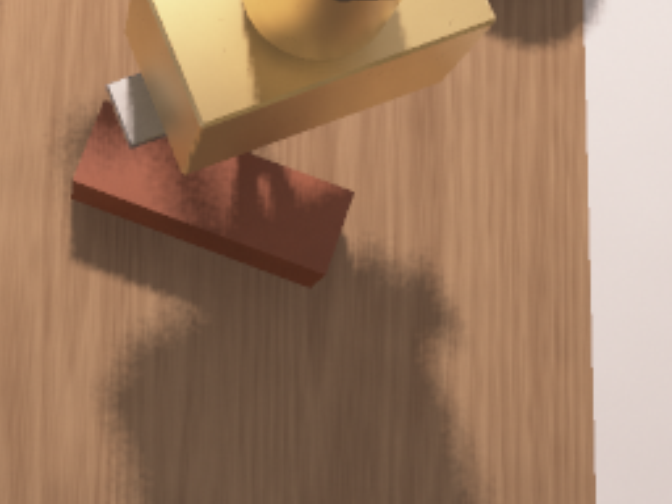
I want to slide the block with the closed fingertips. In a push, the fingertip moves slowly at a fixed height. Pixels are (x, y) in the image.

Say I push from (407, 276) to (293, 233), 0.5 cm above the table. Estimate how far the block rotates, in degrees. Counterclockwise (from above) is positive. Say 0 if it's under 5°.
0
